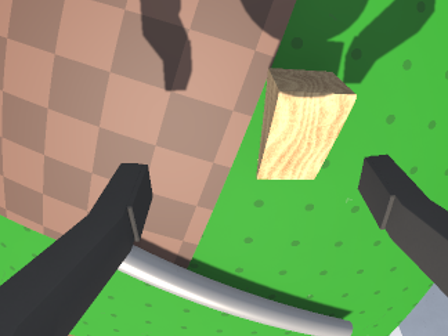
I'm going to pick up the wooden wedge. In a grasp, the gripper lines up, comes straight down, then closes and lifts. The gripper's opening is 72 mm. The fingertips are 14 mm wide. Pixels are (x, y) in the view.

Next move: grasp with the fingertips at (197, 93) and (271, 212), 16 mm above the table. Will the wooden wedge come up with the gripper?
No.
